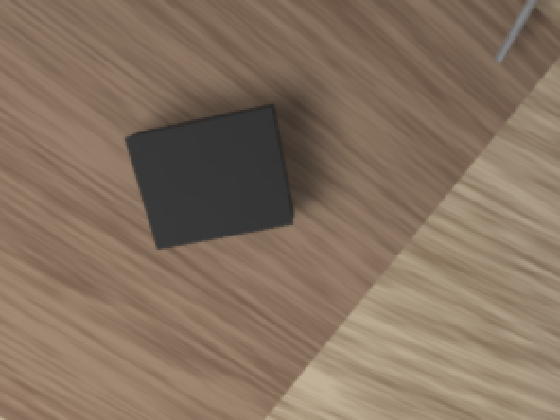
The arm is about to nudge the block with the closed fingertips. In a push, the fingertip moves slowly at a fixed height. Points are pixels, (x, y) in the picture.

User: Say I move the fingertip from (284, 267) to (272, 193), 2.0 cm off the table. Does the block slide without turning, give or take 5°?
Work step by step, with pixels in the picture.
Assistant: In the picture, it goes mostly up.
The center of mass is at (214, 177).
The push's line passes right of the center of mass.
Pushing up, right of the center of mass, turns it counterclockwise.
Answer: No.
